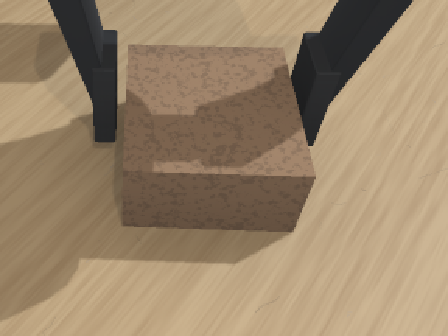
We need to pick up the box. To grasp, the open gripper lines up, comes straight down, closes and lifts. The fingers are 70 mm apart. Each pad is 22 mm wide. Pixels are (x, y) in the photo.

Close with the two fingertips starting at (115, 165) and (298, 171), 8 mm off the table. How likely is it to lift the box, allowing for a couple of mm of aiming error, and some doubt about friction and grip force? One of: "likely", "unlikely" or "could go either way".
likely
